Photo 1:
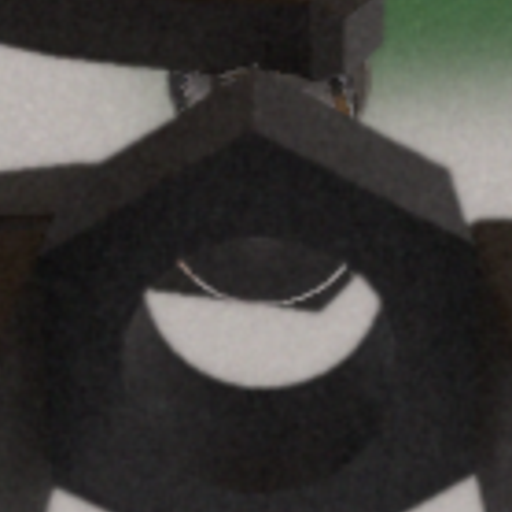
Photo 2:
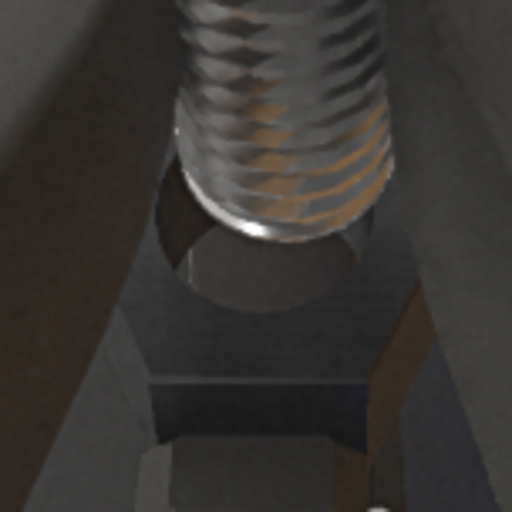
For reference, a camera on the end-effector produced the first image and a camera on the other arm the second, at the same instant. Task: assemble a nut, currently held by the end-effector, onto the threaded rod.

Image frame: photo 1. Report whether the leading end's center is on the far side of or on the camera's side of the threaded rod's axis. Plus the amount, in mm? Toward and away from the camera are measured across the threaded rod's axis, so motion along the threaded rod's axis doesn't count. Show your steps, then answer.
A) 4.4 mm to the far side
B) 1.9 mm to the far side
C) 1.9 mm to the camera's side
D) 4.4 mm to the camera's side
Photo 1: leading end at [263, 275], threaded rod at [263, 210]
Photo 2: leading end at [264, 204], threaded rod at [288, 144]
Let g be the gap along the axis, d the offset away from photo 1's camera, and s the offset to the right in photo 1
s ≈ 0.1 mm
In photo 1 it looks 4.4 mm out along the axis: 0.36 g + 0.93 d = 4.4
In photo 2 it looks 4.1 mm out along the axis: 0.57 g + 0.02 d - 0.82 s = 4.1
Solving: g = 7.3 mm, d = 1.9 mm
Answer: B
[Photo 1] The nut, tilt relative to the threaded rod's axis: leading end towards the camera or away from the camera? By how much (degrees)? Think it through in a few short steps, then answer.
Leading end at [263, 275]
10 mm back along its center line: [261, 340]
If it were straight, that would be at [260, 340]
The difference has a component of 0.1 px away from the camera
At about 15.09 px/mm, that's 0.1 / 15.09 = 0.0 mm
Its back end leans asin(0.0 / 10) = 0° that way
Answer: 0 degrees
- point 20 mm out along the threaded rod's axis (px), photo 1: [259, 331]
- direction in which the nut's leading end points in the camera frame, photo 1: [0.00, -0.20, 0.98]
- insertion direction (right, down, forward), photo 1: [0.00, -0.20, 0.98]
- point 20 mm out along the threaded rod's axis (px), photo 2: [292, 296]
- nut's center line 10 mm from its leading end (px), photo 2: [268, 278]
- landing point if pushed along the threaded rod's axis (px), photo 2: [262, 144]
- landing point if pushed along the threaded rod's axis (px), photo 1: [264, 234]
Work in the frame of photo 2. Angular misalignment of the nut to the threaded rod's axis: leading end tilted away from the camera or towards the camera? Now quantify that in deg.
0 degrees
